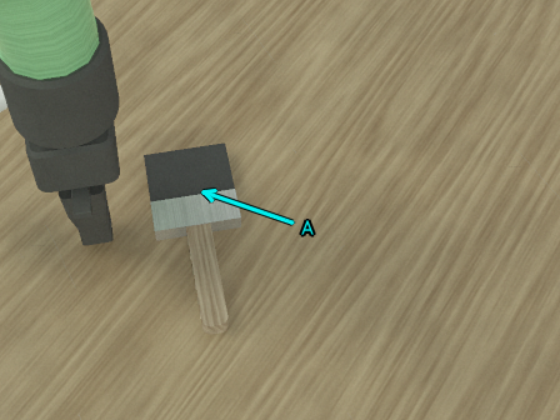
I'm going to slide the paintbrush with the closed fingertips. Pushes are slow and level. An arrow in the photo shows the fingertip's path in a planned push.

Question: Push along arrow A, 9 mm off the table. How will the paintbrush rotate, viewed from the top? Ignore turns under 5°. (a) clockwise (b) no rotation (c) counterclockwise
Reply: c
